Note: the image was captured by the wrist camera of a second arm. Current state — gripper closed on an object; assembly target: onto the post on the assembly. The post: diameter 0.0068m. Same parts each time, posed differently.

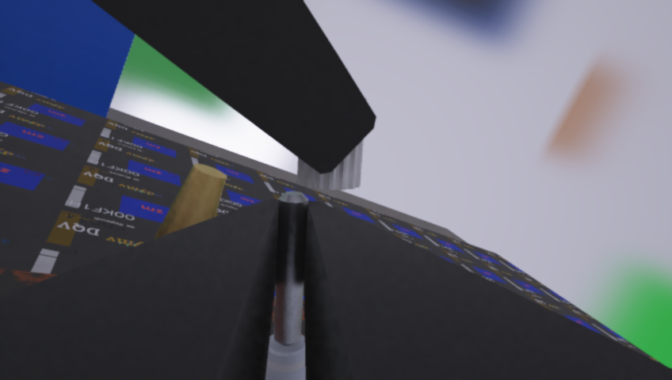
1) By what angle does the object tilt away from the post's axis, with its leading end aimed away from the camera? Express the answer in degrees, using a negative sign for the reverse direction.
-2
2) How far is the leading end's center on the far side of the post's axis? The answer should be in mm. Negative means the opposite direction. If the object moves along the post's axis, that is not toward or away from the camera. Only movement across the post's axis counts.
8.5
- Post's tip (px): [293, 193]
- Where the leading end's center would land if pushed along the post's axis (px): [328, 187]

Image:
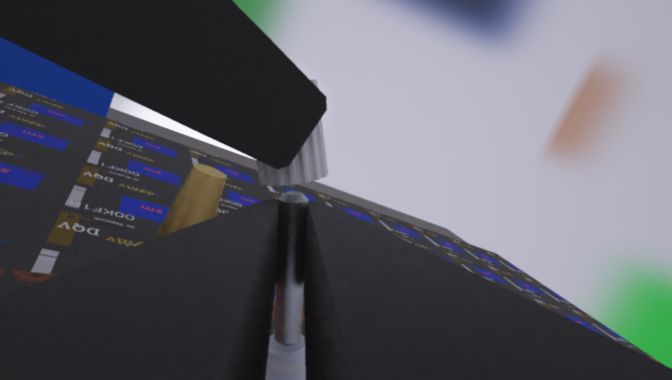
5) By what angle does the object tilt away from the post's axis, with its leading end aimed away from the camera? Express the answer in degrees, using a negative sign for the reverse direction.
-2
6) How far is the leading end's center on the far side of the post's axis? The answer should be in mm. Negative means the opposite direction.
1.7
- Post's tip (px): [293, 193]
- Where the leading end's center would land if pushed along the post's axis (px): [293, 191]

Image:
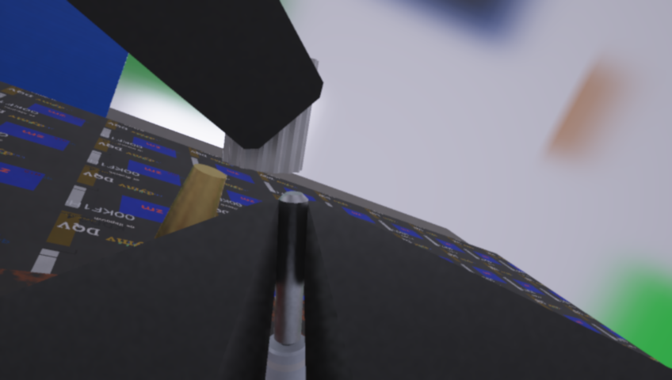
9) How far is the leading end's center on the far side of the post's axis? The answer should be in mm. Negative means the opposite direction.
-10.1
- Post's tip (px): [293, 193]
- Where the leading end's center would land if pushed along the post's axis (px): [261, 203]

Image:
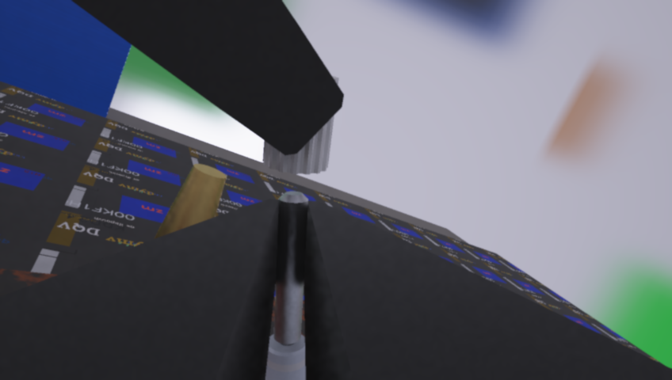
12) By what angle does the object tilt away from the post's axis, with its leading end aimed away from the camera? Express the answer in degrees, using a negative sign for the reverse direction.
7
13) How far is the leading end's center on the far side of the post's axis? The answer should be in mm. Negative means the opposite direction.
7.2
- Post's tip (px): [293, 193]
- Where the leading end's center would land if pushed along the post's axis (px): [294, 186]

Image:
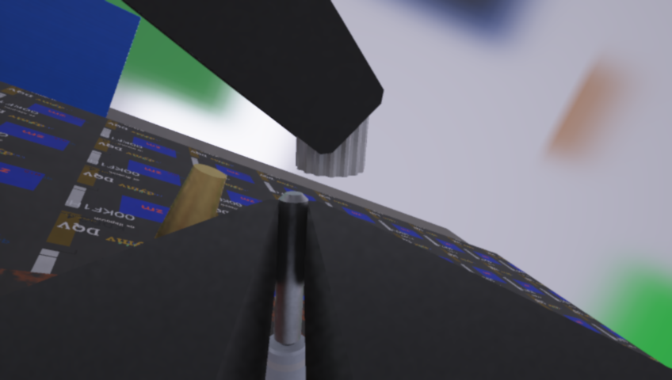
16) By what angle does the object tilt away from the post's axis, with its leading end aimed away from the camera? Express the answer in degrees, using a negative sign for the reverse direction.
7
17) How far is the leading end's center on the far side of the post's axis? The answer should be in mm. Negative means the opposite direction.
1.3
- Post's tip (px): [293, 193]
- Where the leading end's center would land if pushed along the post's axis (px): [328, 193]

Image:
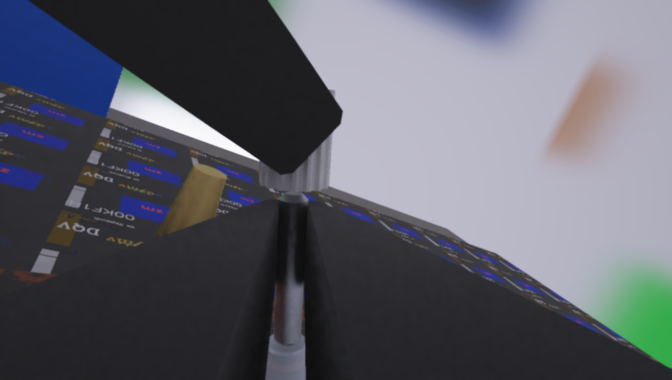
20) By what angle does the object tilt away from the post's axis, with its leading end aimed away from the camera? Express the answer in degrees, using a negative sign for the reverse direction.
0
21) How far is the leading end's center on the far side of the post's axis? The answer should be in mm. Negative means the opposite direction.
0.0
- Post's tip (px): [293, 193]
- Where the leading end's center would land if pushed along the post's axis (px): [293, 193]

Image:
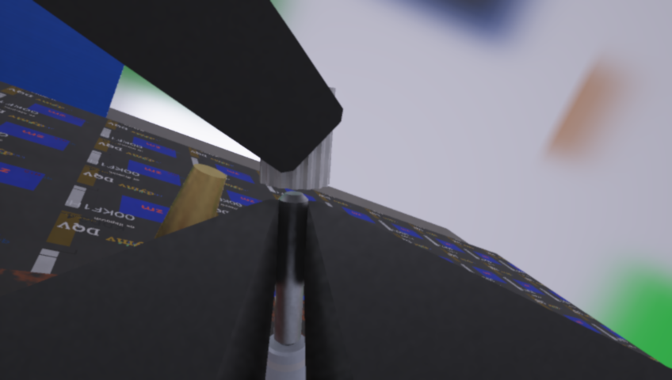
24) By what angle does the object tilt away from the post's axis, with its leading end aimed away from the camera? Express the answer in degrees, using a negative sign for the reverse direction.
0
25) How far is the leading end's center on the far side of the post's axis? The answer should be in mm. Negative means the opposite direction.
0.0
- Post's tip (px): [293, 193]
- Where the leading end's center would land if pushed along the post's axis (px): [294, 193]

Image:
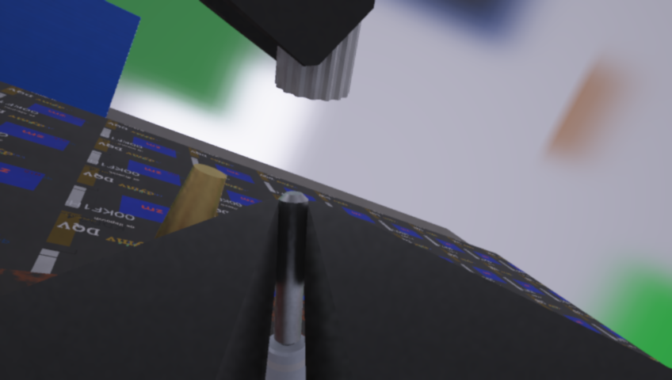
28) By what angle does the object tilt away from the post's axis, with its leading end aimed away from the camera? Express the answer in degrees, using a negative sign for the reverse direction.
18
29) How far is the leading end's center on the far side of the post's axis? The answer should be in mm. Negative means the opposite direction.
-2.2
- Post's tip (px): [293, 193]
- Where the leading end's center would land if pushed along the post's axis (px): [306, 196]
